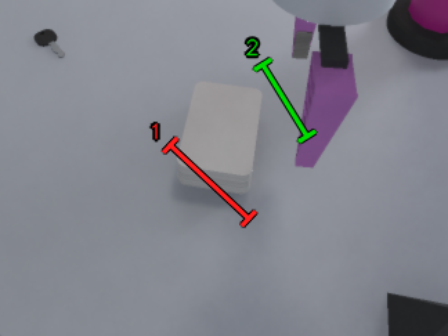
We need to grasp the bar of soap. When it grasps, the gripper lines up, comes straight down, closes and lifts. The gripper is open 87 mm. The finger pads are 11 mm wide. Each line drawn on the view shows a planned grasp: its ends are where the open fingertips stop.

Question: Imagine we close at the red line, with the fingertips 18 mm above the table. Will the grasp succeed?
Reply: No.
